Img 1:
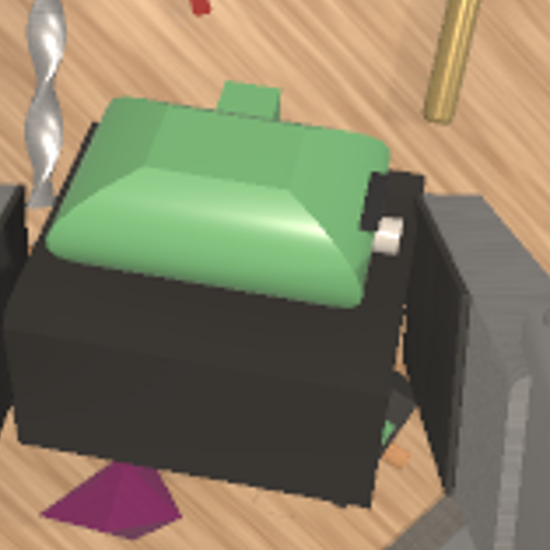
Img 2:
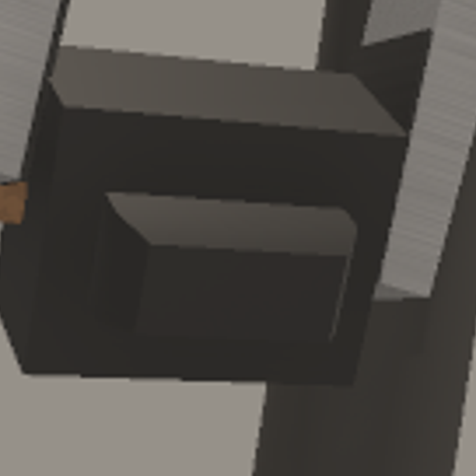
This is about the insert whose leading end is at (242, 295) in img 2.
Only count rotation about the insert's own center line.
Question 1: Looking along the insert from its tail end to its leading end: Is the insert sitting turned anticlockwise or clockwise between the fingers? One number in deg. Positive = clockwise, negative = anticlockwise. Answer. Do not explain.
12
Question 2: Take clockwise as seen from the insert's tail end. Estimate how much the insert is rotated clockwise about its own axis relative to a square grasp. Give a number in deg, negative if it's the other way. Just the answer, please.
12
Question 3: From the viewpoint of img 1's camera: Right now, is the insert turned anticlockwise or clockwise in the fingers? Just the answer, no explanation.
clockwise
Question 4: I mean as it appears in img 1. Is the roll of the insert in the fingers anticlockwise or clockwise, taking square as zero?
clockwise
